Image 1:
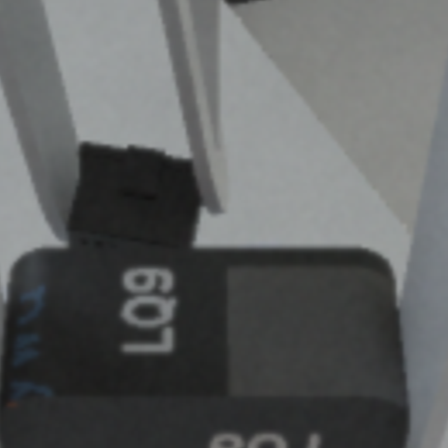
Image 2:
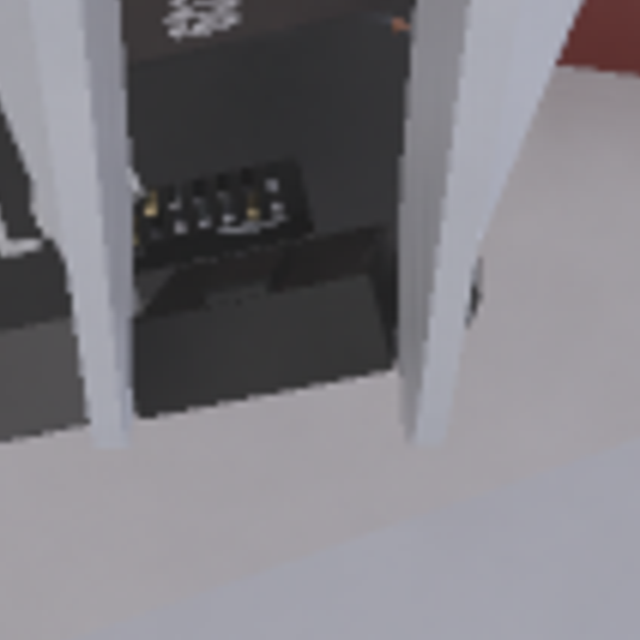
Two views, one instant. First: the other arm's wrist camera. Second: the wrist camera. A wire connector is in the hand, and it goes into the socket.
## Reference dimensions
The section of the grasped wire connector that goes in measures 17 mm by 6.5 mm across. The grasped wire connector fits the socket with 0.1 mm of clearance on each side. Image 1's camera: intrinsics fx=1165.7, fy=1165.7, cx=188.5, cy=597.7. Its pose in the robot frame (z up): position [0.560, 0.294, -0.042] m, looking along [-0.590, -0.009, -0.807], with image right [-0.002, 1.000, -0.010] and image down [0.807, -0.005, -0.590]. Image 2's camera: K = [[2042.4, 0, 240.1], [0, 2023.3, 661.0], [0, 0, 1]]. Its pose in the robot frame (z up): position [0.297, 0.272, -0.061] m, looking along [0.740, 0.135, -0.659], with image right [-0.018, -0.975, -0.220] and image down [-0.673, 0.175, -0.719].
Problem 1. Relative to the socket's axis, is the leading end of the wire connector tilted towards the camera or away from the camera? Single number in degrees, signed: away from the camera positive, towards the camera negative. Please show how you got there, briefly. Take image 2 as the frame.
Leading end at [290, 285]
10 mm back along its center line: [263, 329]
If it were straight, that would be at [291, 343]
The difference has a component of 11.7 px towards the camera
At about 12.93 px/mm, that's 11.7 / 12.93 = 0.9 mm
Its back end leans asin(0.9 / 10) = 5° that way, so its leading end points away from the camera
Answer: 5
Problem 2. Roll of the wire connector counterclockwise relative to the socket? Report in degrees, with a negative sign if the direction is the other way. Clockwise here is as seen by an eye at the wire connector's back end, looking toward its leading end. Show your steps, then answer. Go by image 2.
Across its leading end, its midline runs from [279, 244] to [301, 326]
Matched to the socket, that would run from [281, 244] to [299, 326]
So it's rolled about 3° counterclockwise
Answer: 3
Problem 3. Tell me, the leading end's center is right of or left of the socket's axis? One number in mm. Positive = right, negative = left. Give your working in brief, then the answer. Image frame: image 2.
Leading end at [290, 285], socket at [200, 219]
Gap along the axis ≈ 12.9 mm
Pushed straight in, it lands at [289, 220]
Its miss has a component of 88.7 px right
Scale that way ≈ 12.54 px/mm
Offset = 88.7 / 12.54 = 7.1 mm
Answer: 7.1
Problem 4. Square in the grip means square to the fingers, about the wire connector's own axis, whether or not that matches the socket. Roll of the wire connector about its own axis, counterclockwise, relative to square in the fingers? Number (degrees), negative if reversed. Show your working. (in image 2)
Across its leading end, its midline runs from [279, 244] to [301, 326]
Square in the fingers, that would run from [290, 243] to [290, 327]
So it's rolled about 16° counterclockwise
Answer: 16
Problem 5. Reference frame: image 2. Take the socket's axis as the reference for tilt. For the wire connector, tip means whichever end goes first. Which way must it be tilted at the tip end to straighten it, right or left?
left
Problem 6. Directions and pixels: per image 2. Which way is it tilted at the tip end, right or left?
right
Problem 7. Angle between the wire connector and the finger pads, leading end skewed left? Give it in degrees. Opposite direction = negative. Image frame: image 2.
-12
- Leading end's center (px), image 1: [128, 253]
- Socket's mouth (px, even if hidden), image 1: [178, 318]
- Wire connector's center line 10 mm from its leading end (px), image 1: [141, 193]
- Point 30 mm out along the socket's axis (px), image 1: [178, 154]
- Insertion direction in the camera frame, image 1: [0.00, 0.88, -0.47]
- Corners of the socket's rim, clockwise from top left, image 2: [85, 203], [297, 156], [315, 235], [107, 280]
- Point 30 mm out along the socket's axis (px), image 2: [187, 386]
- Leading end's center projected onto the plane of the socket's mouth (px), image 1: [125, 327]
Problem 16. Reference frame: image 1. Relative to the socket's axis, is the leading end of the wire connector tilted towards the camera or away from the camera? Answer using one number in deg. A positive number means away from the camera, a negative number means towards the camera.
8
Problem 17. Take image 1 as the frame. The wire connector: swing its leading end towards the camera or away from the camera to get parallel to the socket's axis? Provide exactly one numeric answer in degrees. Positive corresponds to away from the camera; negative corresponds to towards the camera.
-8
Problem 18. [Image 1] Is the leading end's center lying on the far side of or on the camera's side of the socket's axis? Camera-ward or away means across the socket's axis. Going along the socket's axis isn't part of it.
Far side
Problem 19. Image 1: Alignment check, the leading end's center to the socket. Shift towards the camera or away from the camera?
Towards
